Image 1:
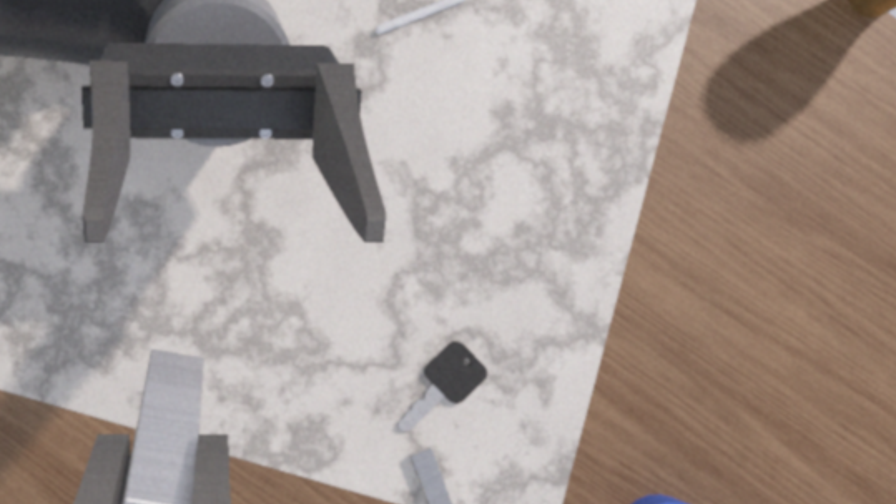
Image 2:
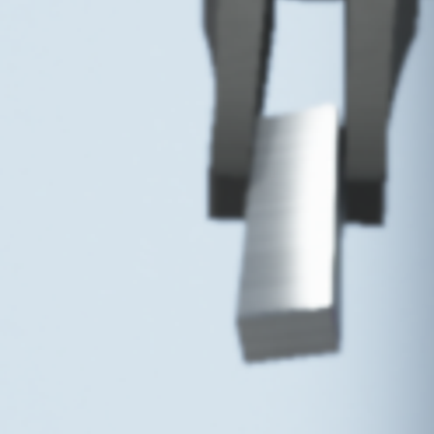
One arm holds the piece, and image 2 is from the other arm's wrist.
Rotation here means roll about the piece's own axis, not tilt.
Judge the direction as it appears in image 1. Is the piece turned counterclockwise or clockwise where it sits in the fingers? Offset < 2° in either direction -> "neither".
clockwise
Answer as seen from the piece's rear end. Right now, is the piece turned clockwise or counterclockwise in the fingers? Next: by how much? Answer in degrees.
11° clockwise
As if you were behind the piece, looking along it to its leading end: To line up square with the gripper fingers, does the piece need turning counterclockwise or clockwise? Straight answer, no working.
counterclockwise
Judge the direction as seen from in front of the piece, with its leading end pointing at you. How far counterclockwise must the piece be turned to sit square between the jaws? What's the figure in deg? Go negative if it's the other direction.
-11
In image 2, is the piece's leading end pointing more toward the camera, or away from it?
toward
